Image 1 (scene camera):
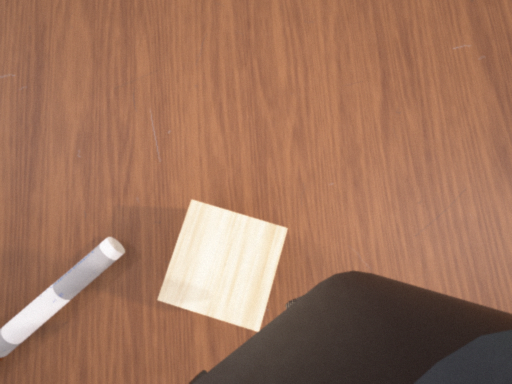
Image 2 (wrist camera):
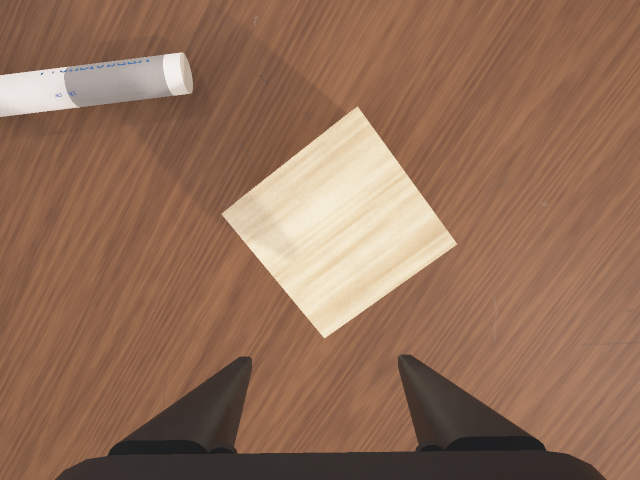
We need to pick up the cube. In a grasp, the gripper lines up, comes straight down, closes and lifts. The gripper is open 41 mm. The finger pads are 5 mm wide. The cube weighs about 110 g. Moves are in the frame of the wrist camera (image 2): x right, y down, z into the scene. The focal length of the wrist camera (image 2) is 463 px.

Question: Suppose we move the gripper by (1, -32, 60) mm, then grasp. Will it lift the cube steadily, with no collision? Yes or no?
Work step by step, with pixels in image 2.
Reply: Open fingertips: (275, 247) and (374, 245)
Their height above the table: 23 mm
Way in: a finger hits the cube at (387, 274).
Answer: No
